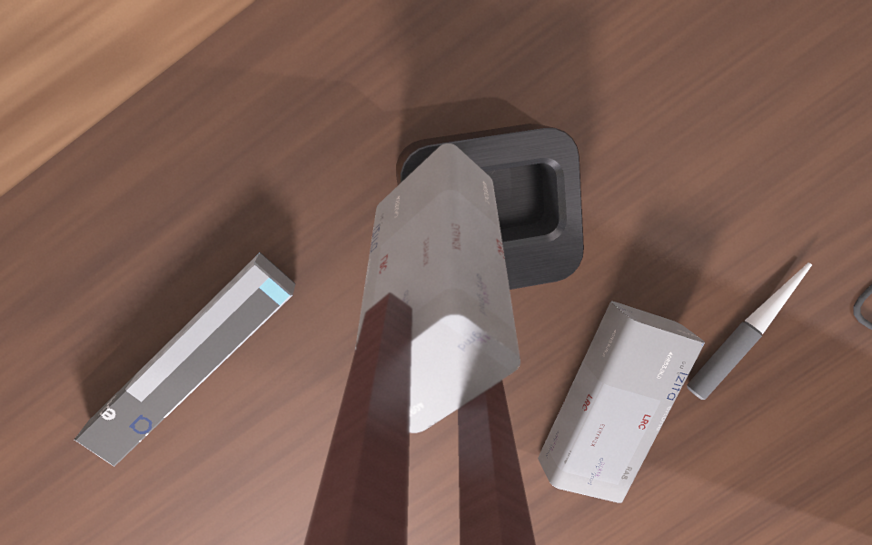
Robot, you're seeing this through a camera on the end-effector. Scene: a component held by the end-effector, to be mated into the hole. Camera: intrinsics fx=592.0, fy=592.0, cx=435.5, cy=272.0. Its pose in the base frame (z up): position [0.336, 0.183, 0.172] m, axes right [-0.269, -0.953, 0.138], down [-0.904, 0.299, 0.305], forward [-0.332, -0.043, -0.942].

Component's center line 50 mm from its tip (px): (433, 302)

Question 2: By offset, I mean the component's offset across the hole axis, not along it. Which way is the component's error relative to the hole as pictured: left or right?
Left

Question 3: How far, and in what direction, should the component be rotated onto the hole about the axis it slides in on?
40 degrees clockwise

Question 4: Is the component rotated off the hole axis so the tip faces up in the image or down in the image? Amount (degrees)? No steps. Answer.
Up, 20°

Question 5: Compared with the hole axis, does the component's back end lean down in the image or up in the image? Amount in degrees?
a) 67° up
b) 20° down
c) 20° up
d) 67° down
b
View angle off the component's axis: 31°
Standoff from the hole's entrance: 9 mm

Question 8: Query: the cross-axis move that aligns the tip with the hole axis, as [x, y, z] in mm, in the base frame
[-12.5, -23.0, 0.0]
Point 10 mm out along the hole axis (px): (513, 213)
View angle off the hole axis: 19°
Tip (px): (433, 197)
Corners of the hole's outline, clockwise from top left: (445, 178), (557, 161), (562, 233), (454, 251)
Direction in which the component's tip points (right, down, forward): [0.00, -0.61, 0.79]

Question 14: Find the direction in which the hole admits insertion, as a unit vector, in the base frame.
[0.00, 0.00, -1.00]

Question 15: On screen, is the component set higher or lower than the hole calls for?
higher

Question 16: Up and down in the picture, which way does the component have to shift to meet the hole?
Down
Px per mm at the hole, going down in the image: 2.9
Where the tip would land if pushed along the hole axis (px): (429, 192)
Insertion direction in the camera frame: [-0.14, -0.31, 0.94]

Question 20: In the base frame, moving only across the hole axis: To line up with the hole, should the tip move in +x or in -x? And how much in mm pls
-x, 12 mm
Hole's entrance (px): (505, 207)

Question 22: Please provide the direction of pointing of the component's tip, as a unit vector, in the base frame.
[0.29, -0.22, -0.93]

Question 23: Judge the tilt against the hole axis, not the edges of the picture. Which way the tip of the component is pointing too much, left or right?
It points too much to the right.

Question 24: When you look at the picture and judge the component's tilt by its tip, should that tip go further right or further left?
The tip should go further left.
